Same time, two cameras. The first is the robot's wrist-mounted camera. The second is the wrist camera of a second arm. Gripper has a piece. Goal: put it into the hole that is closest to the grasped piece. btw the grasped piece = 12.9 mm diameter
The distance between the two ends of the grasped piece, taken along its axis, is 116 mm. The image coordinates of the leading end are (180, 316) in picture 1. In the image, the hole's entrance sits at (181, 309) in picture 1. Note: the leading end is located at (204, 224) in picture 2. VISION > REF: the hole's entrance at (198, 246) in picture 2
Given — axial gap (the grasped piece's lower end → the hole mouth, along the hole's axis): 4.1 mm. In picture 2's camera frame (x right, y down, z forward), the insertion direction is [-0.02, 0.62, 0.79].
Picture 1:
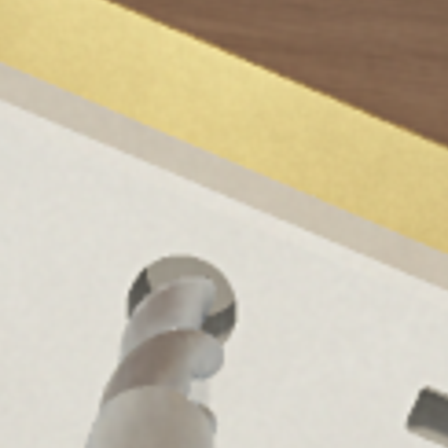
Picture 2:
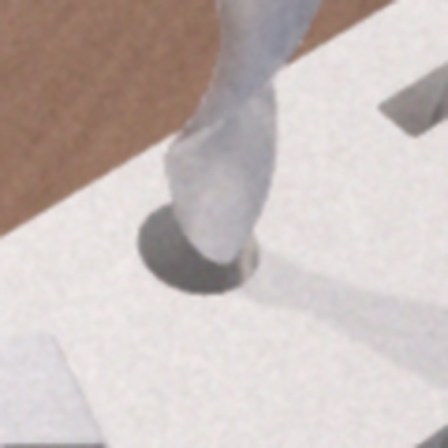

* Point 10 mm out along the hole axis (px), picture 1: (175, 326)
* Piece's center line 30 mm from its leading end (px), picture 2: (248, 43)
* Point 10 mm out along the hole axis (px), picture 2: (211, 193)
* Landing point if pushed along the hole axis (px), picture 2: (198, 246)
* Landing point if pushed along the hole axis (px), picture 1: (182, 309)
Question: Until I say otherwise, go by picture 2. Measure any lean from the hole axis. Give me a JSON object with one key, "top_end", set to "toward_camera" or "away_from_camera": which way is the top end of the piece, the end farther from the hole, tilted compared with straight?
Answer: {"top_end": "away_from_camera"}
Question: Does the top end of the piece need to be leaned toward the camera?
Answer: Yes
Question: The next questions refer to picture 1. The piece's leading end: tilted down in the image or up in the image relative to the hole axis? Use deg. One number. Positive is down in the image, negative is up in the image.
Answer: 1
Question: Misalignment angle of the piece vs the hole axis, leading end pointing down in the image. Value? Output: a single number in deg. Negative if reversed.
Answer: 1
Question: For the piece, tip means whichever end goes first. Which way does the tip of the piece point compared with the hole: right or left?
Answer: Left
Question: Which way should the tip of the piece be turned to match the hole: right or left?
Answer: Right
